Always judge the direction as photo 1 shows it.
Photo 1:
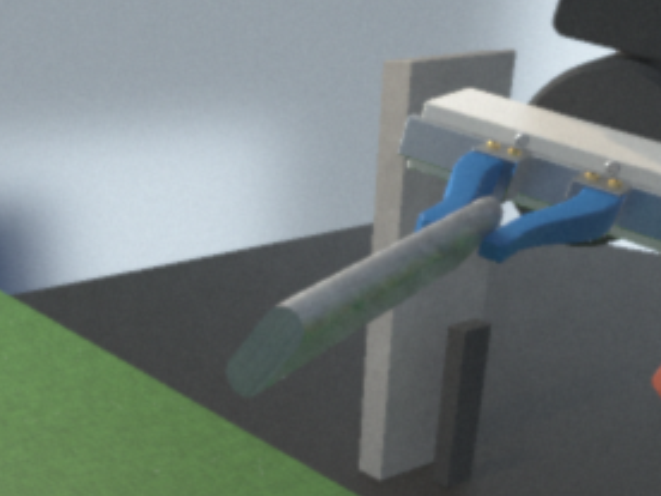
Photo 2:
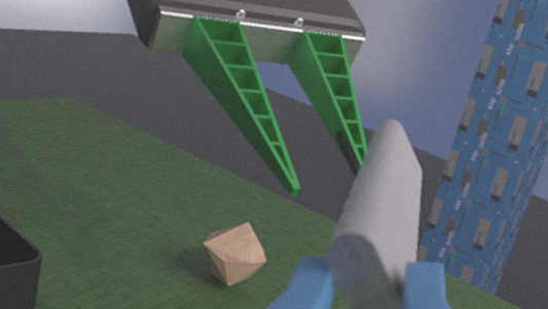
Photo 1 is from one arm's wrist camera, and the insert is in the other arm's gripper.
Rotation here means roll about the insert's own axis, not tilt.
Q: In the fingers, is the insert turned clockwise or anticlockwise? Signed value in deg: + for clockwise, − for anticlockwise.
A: 25.5
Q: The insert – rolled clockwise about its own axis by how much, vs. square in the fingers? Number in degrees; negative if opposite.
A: 25.5
